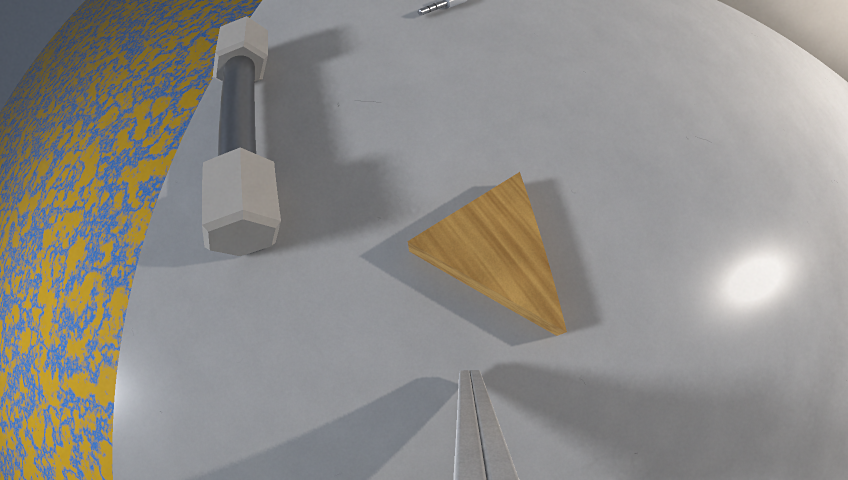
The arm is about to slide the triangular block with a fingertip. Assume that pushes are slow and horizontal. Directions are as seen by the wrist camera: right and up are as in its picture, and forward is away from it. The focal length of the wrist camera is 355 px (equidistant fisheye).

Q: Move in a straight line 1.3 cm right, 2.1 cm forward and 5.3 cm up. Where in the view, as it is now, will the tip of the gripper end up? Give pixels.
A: (491, 257)

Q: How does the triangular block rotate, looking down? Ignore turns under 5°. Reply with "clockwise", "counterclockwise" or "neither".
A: neither
